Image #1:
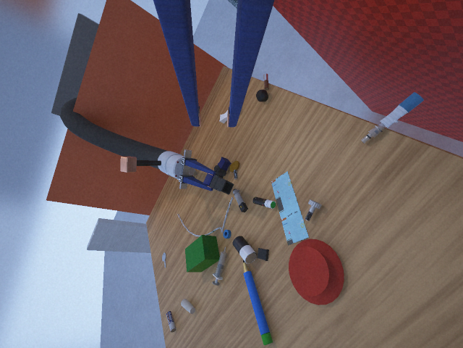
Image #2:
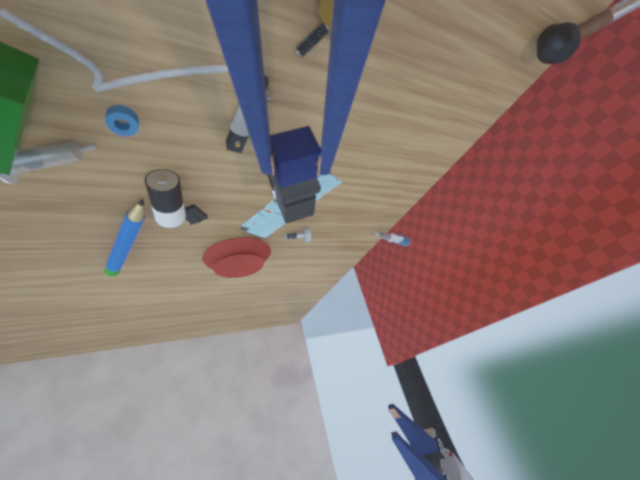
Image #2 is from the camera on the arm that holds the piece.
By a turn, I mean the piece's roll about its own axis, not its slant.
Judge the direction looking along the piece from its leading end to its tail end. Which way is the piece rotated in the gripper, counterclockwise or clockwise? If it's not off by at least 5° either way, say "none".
Clockwise
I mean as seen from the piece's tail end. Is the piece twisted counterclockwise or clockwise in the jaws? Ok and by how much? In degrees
20° counterclockwise
